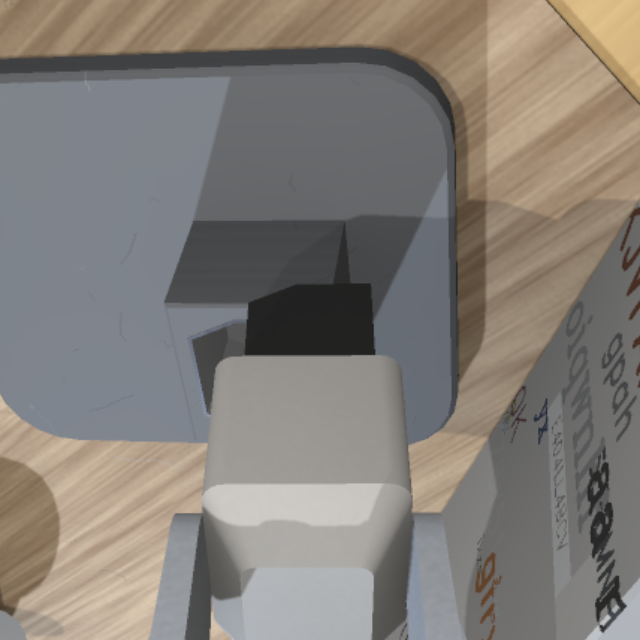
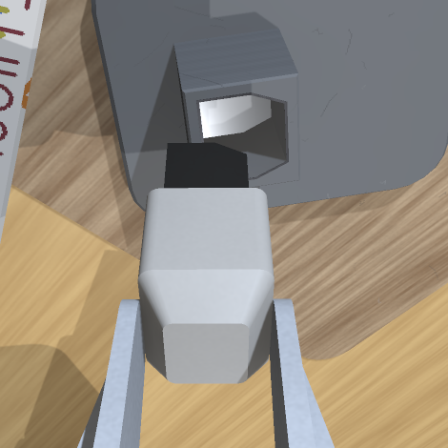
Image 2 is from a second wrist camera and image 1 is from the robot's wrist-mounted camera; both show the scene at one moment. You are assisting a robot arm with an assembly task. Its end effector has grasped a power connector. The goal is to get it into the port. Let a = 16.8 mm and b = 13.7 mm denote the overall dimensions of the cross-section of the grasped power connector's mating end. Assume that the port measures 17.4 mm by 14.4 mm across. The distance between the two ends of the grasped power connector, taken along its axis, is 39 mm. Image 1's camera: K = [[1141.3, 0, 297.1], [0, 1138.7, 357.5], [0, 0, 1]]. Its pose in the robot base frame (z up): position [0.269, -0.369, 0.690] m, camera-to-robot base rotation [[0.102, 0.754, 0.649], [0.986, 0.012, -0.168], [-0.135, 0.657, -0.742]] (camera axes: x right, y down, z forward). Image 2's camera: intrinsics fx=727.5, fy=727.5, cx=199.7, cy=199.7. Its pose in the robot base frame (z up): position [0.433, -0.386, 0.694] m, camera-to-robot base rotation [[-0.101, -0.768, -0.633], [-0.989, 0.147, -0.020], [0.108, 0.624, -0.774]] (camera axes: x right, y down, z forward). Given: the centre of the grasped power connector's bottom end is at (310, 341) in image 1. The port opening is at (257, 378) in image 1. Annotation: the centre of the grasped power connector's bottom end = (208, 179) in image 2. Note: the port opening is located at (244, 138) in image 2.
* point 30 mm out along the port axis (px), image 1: (209, 575)
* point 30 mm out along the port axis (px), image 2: (277, 256)
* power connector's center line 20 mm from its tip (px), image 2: (207, 258)
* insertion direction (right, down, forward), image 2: [-0.11, -0.62, 0.77]
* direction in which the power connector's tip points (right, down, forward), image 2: [0.01, -0.65, 0.76]
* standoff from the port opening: 1 mm
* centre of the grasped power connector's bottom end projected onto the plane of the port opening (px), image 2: (207, 176)
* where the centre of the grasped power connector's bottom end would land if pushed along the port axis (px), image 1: (311, 335)
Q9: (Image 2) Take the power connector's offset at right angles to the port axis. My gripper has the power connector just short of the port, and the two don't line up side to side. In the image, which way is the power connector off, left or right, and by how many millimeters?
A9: Left, 8 mm
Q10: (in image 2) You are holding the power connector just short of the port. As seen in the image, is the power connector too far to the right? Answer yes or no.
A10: No
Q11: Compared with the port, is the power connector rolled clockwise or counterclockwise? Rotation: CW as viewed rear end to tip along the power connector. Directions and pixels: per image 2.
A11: clockwise
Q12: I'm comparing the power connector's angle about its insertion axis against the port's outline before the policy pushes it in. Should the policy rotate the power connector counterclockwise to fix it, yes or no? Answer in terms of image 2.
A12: Yes.
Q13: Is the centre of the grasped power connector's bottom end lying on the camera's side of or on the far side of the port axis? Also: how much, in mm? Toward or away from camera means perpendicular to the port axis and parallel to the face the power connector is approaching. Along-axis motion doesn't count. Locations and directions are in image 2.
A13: 6 mm to the far side
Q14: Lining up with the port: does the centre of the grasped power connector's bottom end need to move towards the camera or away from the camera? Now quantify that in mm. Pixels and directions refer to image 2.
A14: 6 mm towards
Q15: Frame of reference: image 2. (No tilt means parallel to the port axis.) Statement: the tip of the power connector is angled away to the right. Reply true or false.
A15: true
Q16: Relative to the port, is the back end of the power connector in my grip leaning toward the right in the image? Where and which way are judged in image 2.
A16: No
